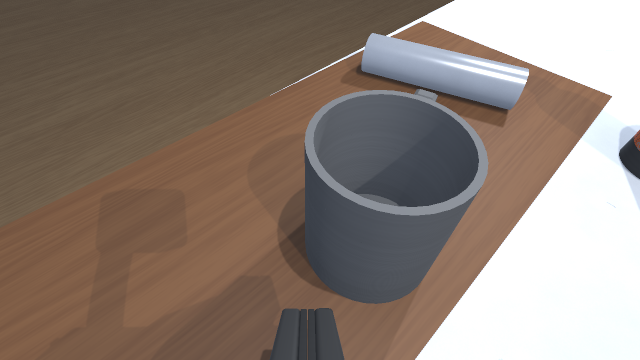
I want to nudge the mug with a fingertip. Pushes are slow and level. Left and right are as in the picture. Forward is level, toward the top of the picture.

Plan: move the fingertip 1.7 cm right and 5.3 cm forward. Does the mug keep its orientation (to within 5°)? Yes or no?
No

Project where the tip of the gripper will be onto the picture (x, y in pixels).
(347, 205)

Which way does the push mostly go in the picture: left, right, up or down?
up

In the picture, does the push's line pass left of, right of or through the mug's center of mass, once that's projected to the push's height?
Left of it
